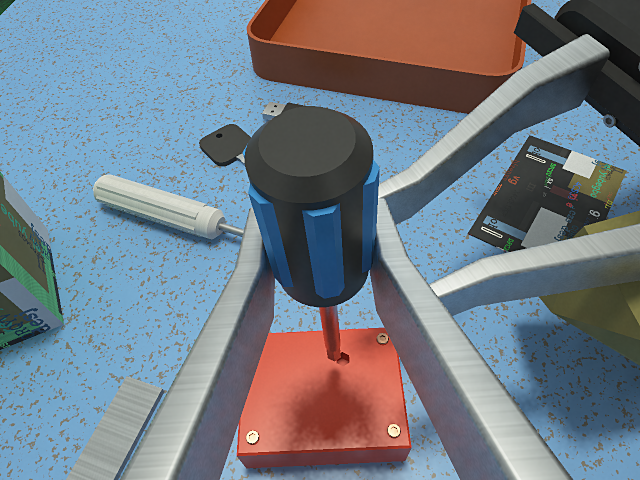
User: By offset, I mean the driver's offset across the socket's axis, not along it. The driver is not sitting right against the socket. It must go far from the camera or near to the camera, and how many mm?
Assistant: Far from the camera, by 3.9 mm.
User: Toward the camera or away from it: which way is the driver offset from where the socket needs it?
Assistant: Toward
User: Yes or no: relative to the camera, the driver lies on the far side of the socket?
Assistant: No
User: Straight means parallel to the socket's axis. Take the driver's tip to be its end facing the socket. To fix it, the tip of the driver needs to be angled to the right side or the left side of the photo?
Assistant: It needs to be angled to the left side.
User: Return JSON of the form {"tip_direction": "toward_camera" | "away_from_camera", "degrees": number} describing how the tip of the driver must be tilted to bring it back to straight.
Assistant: {"tip_direction": "toward_camera", "degrees": 3}
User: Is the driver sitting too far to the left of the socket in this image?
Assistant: Yes
